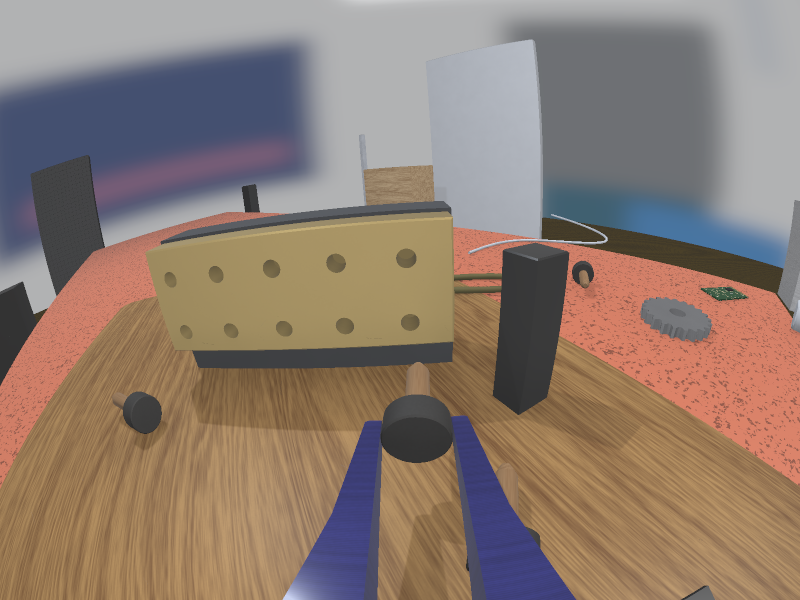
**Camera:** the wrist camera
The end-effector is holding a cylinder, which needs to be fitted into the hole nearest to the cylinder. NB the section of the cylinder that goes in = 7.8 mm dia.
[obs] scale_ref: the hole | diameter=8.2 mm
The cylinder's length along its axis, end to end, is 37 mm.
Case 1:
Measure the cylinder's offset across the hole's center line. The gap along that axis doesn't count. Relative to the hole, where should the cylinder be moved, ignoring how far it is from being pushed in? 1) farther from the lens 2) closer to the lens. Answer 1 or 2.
2
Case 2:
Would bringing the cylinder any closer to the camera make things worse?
No
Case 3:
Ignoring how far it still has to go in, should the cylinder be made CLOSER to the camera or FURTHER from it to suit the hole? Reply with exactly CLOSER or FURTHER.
CLOSER
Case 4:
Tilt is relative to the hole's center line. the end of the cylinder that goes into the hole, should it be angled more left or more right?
left
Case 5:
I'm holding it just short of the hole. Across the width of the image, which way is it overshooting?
To the right.
